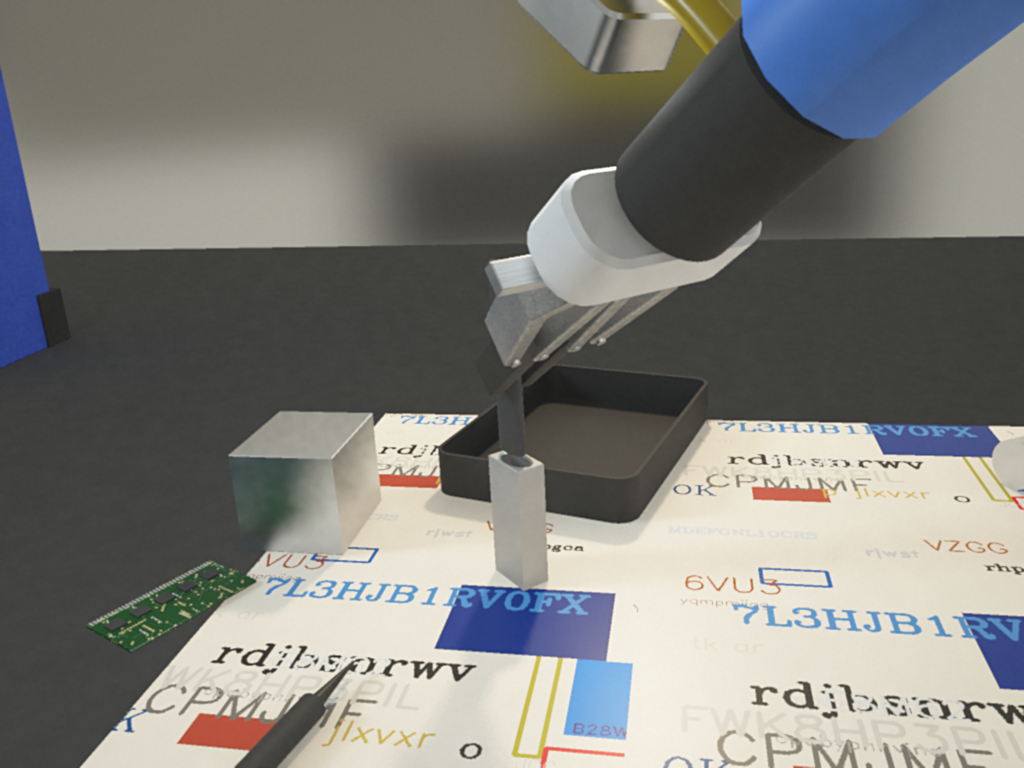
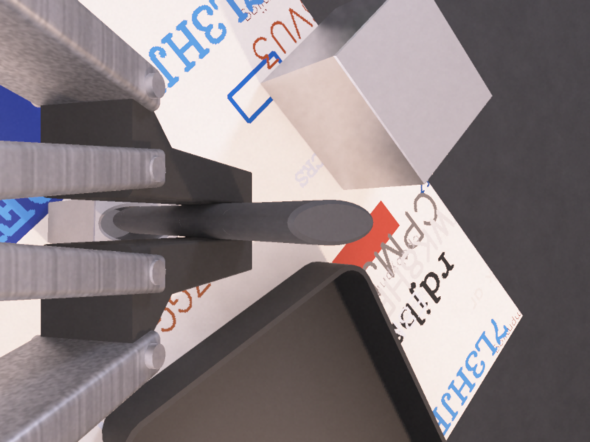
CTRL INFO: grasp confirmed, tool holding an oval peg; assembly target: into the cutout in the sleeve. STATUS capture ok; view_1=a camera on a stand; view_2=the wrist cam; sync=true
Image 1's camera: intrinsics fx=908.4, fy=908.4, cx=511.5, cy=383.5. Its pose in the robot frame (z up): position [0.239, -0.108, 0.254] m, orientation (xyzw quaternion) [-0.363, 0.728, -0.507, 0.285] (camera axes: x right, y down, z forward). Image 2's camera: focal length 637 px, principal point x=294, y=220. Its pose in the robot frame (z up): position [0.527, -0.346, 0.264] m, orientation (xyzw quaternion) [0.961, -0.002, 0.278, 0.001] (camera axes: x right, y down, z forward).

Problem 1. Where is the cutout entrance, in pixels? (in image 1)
x=515, y=459
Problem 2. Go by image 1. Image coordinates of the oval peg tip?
x=512, y=451
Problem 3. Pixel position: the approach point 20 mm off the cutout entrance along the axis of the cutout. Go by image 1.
x=513, y=422
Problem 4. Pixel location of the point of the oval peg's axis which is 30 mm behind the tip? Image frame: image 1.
x=509, y=395
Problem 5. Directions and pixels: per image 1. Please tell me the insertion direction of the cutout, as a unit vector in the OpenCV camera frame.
[0.05, 0.94, 0.32]
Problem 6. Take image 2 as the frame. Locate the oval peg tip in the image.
x=143, y=220
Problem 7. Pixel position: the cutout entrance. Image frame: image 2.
x=137, y=224
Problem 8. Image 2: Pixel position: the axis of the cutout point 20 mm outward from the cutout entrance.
x=160, y=224
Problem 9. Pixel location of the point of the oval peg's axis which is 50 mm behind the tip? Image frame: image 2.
x=217, y=221
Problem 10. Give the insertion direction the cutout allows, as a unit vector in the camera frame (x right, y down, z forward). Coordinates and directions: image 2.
[-0.53, 0.00, 0.85]
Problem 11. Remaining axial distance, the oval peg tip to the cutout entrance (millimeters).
4 mm
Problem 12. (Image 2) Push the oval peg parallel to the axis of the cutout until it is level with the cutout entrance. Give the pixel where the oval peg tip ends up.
x=138, y=220
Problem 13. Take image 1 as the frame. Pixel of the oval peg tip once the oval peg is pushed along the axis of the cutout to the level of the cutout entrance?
x=513, y=459
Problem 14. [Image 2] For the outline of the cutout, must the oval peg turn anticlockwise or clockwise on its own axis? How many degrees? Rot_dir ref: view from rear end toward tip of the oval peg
clockwise, 1°
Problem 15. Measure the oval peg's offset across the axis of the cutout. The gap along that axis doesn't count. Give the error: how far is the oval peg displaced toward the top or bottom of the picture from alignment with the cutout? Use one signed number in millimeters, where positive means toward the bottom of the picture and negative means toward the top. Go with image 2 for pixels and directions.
-1 mm
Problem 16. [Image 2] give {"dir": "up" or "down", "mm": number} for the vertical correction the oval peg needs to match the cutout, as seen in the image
{"dir": "down", "mm": 1}
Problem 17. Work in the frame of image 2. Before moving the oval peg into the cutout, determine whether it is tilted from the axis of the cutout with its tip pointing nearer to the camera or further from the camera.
nearer
